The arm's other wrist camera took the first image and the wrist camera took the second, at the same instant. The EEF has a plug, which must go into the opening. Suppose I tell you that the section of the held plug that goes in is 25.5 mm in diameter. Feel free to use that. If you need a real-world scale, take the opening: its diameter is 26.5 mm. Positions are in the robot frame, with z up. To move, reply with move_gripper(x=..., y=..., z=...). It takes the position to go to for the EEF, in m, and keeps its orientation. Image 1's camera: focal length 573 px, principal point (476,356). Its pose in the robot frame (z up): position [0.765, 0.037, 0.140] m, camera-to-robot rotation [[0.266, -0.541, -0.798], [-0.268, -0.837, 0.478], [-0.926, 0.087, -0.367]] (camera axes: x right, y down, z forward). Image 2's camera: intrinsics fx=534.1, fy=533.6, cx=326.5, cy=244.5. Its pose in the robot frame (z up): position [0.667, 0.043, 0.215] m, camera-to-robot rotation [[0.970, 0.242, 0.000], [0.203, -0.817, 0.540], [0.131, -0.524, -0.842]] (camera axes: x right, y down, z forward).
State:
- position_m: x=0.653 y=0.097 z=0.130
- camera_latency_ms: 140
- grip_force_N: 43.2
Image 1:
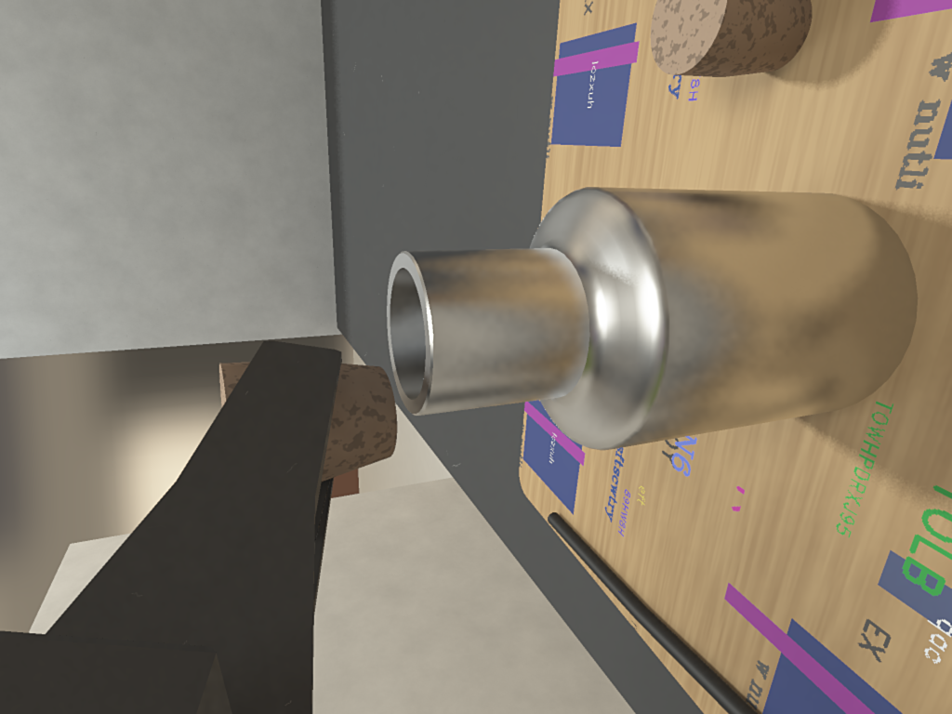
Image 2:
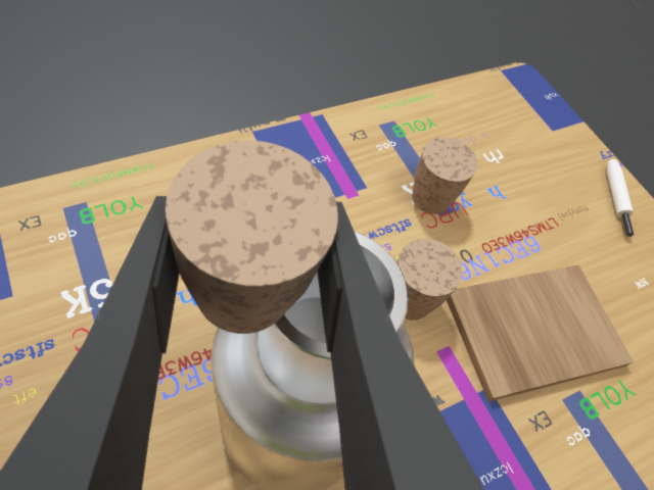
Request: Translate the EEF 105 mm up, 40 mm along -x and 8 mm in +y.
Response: move_gripper(x=0.613, y=0.105, z=0.235)

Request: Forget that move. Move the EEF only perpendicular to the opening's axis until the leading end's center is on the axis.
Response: move_gripper(x=0.672, y=0.104, z=0.130)
